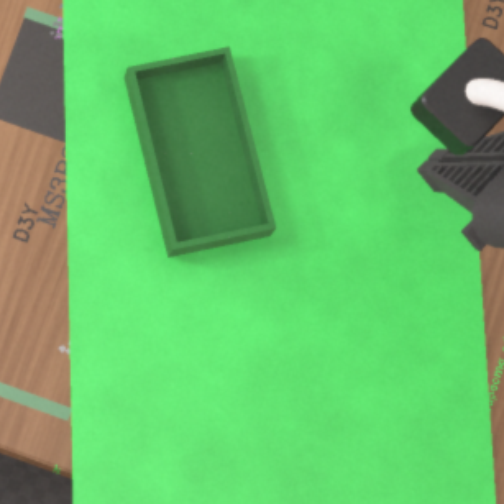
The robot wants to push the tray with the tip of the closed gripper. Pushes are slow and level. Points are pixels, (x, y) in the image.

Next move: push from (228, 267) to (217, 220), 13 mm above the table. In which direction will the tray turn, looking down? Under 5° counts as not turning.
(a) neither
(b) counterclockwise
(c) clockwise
a
